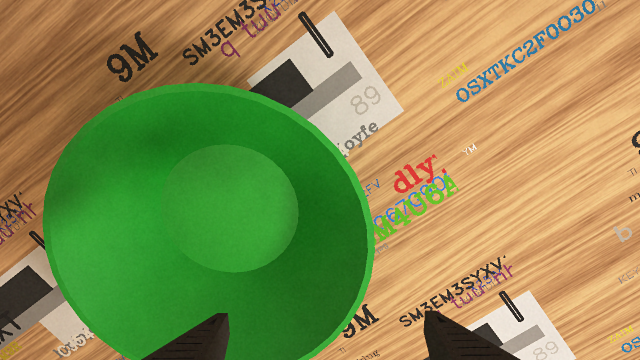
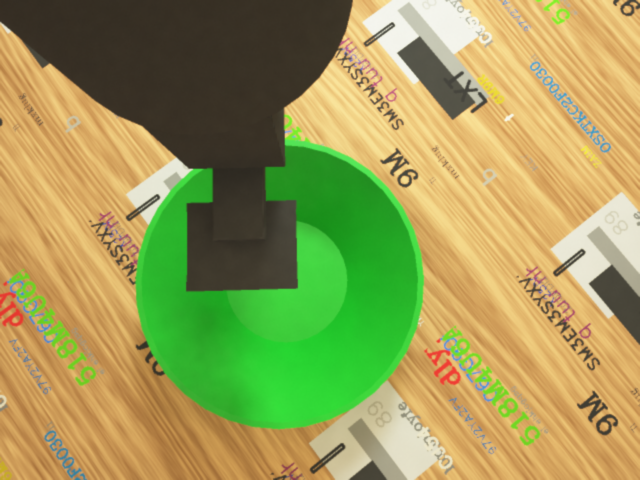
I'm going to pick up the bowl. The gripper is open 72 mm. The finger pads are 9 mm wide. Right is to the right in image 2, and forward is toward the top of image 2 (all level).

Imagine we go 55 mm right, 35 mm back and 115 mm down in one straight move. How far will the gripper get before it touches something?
About 71 mm
